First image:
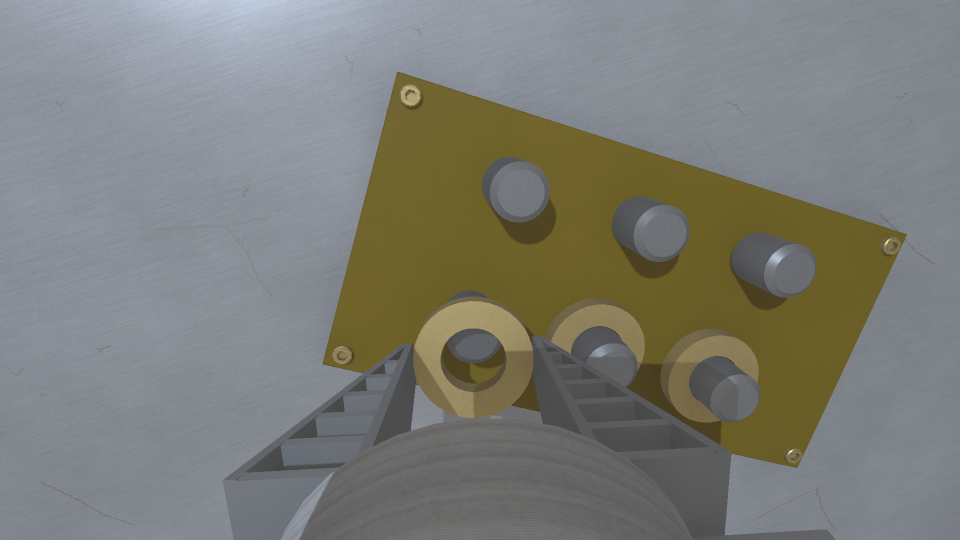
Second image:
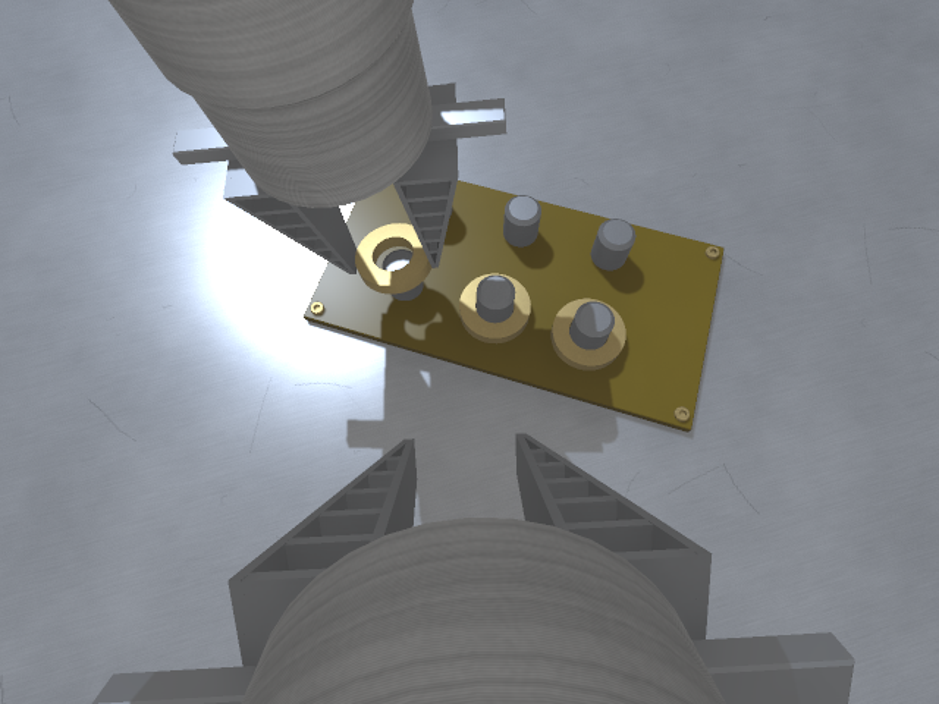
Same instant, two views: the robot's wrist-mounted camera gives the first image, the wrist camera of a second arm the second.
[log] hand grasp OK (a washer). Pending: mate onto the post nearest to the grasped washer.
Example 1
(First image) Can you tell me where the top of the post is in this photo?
(475, 339)
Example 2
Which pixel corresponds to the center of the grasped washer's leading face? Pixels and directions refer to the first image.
(473, 353)
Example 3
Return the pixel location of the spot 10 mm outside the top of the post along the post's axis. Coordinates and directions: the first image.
(479, 353)
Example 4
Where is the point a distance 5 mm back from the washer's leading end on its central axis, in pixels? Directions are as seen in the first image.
(473, 358)
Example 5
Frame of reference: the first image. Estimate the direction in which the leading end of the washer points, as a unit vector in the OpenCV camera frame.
[0.00, -0.13, 0.99]
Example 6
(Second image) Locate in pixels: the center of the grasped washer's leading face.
(396, 262)
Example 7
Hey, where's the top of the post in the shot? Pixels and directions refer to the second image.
(400, 263)
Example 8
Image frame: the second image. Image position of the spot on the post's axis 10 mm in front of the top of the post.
(397, 252)
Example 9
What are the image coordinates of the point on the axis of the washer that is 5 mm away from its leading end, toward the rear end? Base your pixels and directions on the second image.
(393, 255)
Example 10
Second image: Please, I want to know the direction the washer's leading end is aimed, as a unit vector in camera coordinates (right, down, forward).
[0.12, 0.47, 0.88]
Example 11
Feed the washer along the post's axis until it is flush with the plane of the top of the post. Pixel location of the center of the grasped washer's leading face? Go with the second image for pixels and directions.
(397, 268)
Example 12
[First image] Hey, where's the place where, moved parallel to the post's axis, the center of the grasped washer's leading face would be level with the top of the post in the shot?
(471, 346)
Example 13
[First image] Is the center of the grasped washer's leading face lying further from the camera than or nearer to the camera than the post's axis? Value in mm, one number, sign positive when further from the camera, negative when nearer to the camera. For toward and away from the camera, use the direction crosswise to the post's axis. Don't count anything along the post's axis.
+2.0
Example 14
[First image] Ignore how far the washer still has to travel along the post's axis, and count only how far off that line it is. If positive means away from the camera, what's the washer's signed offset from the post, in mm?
+2.0 mm
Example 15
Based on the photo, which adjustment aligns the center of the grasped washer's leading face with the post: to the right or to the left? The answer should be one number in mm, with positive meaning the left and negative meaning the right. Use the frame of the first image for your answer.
-1.6
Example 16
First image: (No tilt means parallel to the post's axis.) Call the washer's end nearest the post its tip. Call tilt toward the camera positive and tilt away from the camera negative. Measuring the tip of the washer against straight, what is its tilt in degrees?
-8°
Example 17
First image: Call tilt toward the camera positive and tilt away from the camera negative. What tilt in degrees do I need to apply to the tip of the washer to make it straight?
+8°
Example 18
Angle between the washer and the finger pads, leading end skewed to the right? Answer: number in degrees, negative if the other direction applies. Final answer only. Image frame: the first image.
+1
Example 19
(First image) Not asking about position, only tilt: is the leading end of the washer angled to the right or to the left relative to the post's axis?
Right
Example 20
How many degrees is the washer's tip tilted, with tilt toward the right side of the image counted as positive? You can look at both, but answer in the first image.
5°
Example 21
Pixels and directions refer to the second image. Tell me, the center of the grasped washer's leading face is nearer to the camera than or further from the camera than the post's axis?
Nearer
